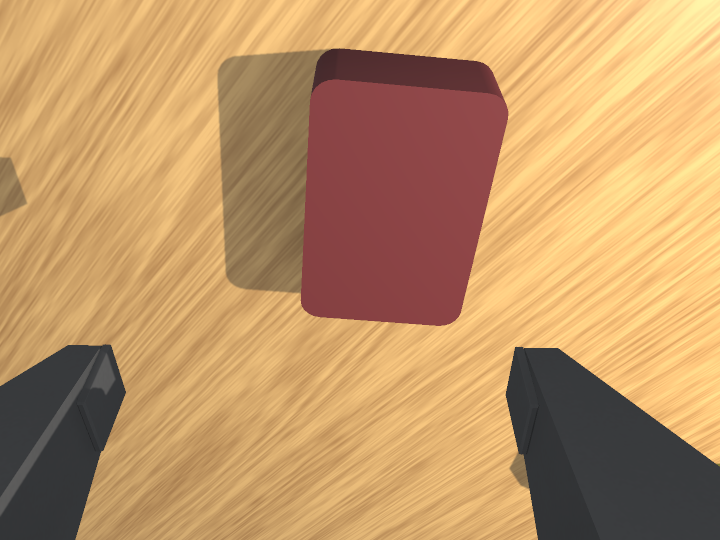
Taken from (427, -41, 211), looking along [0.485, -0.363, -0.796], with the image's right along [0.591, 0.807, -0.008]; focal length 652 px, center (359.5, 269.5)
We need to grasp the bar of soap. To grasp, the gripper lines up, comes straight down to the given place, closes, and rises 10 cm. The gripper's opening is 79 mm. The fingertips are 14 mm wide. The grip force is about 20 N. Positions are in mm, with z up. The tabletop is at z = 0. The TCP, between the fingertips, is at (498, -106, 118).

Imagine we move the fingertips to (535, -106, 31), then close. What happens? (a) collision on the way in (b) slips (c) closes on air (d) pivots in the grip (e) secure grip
c
